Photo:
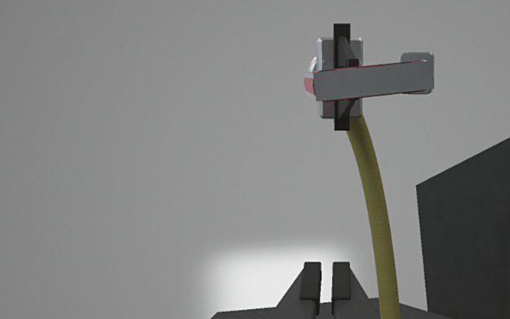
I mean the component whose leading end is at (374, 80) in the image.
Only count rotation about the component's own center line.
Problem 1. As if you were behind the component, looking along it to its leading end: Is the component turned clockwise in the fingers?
yes
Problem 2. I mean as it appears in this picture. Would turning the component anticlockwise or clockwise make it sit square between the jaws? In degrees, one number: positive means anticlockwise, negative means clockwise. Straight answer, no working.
-5.4
